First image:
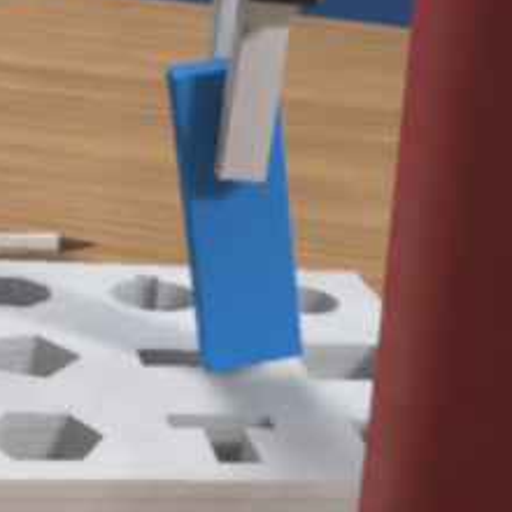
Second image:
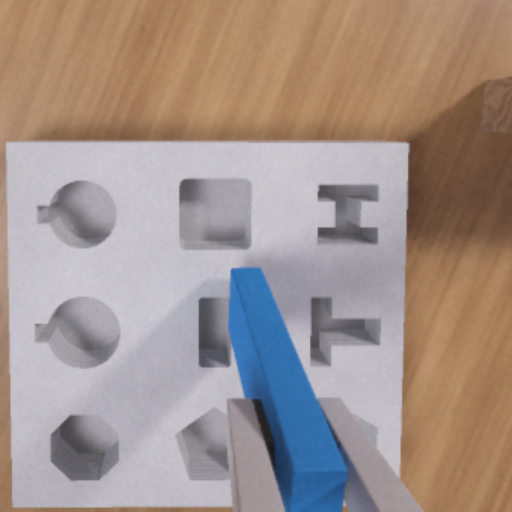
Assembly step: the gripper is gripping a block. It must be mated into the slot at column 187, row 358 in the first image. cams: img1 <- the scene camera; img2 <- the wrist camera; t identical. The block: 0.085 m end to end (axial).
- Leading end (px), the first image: (251, 355)
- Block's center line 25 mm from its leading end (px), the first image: (242, 273)
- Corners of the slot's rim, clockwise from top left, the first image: (134, 348), (231, 350), (241, 368), (142, 366)
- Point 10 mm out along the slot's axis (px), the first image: (191, 325)
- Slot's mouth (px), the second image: (214, 332)
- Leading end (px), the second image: (244, 299)
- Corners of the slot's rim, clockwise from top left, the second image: (198, 297), (231, 297), (231, 367), (198, 367)
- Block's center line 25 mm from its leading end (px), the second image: (257, 341)
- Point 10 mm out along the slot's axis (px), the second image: (217, 343)
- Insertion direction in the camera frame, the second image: [-0.01, -0.05, 1.00]
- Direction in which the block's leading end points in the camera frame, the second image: [-0.05, -0.27, 0.96]
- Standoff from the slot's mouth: 6 mm
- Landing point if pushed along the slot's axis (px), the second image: (242, 294)
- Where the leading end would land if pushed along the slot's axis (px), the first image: (248, 374)

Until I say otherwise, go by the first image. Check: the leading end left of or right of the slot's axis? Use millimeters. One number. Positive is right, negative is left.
18

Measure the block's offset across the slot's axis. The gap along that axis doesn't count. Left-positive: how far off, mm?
-18 mm

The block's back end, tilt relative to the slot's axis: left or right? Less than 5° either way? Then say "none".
Left

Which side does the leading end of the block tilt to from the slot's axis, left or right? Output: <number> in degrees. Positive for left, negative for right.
-11

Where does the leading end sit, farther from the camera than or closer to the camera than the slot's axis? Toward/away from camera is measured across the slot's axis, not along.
Closer

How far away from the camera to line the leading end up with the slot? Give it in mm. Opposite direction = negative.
7

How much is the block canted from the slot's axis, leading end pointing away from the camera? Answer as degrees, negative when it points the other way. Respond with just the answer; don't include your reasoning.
6

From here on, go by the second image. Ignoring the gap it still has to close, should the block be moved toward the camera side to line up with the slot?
No

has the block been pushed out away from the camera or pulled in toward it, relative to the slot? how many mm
pulled in toward the camera, 12 mm
